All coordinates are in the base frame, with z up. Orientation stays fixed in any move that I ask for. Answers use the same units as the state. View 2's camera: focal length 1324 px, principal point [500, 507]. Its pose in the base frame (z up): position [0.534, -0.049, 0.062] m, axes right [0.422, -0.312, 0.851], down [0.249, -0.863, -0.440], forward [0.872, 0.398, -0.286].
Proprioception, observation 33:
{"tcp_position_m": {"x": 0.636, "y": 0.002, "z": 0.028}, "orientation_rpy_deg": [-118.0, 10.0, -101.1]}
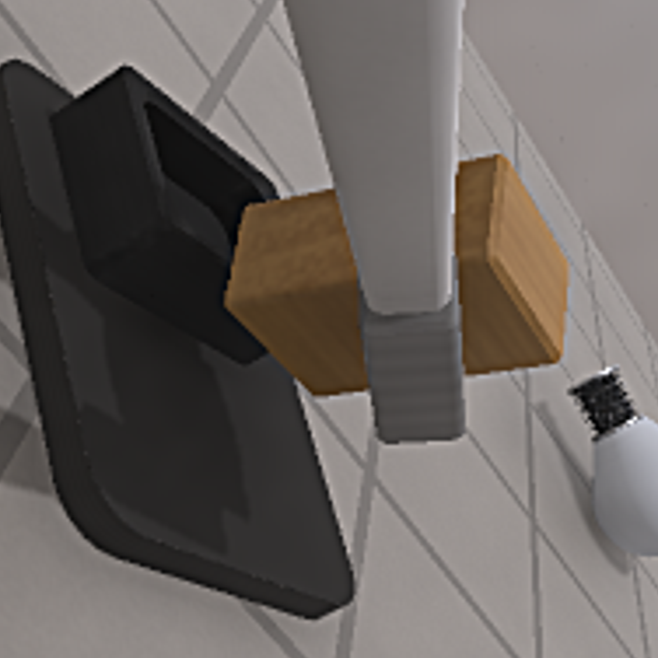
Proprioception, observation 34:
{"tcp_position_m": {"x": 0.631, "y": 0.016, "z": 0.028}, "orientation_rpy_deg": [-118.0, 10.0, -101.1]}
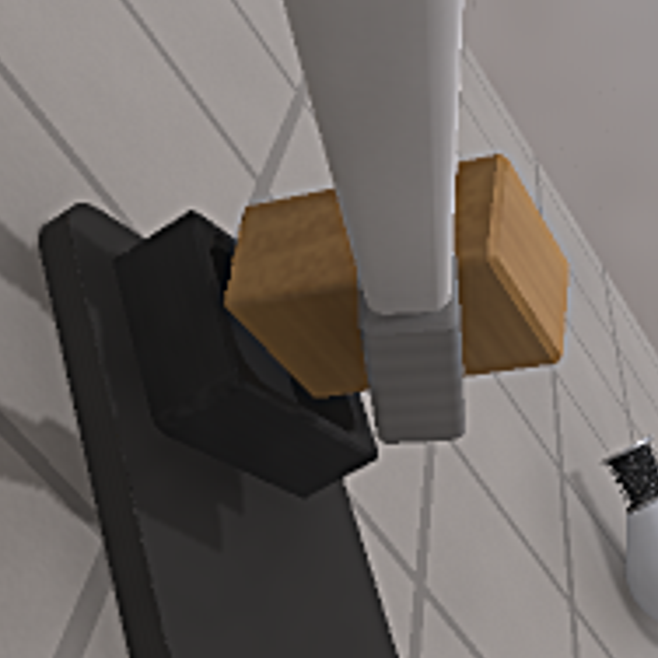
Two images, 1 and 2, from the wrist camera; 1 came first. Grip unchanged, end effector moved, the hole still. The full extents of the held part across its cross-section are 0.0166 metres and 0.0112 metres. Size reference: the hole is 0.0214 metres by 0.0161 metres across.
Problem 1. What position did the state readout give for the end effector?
{"x": 0.631, "y": 0.016, "z": 0.028}

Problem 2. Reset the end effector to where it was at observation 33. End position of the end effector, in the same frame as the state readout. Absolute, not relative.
{"x": 0.636, "y": 0.002, "z": 0.028}

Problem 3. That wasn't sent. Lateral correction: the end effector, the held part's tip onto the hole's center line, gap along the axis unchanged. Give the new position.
{"x": 0.640, "y": 0.018, "z": 0.028}

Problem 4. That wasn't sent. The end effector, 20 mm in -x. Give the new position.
{"x": 0.611, "y": 0.016, "z": 0.028}
